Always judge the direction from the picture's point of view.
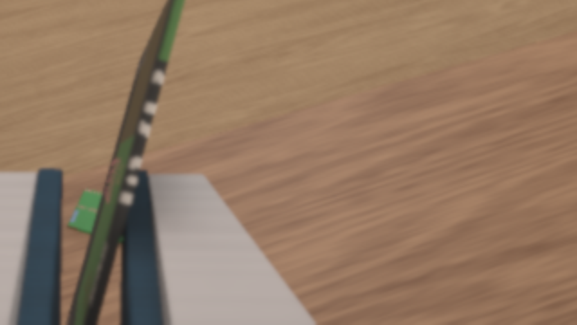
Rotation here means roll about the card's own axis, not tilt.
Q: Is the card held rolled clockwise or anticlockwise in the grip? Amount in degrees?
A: 15.6 degrees clockwise
